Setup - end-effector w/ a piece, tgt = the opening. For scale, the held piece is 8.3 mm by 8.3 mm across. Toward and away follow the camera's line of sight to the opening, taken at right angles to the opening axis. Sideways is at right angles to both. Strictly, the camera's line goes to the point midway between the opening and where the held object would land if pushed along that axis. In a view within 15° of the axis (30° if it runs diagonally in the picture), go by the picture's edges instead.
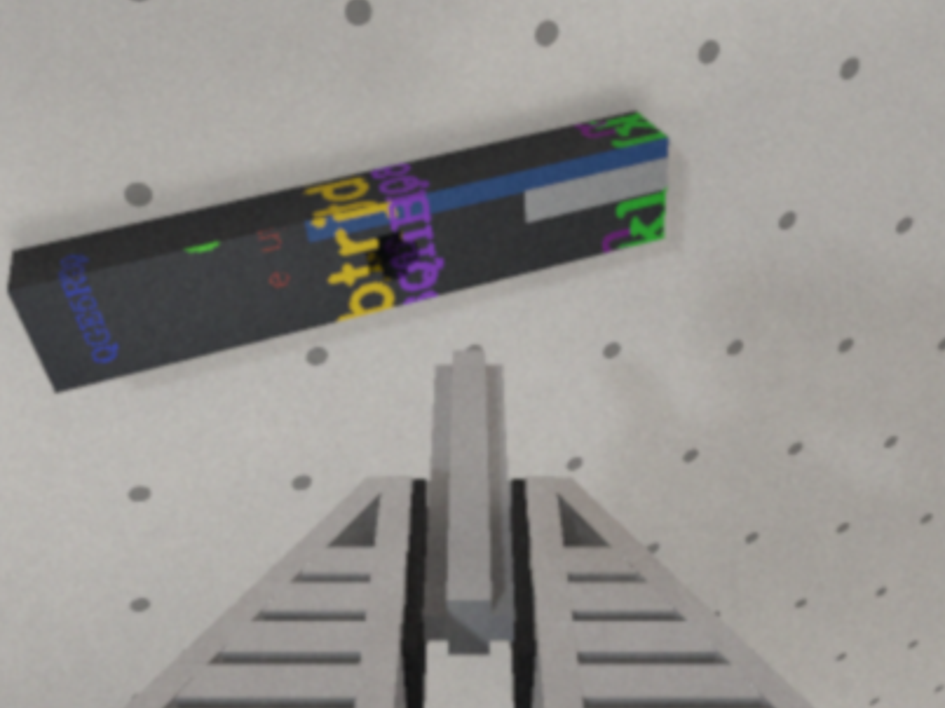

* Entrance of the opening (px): (393, 256)
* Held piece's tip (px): (468, 377)
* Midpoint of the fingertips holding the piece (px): (468, 521)
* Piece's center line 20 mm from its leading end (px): (468, 493)
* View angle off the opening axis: 32 degrees
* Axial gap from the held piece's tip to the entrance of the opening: 40.6 mm
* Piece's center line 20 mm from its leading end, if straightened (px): (526, 484)
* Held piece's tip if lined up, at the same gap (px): (471, 409)
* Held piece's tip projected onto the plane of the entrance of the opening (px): (389, 227)

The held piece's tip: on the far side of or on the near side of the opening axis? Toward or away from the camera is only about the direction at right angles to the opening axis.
Near side

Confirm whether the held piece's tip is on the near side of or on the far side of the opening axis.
Near side

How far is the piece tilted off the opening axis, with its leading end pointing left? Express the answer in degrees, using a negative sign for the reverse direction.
-17
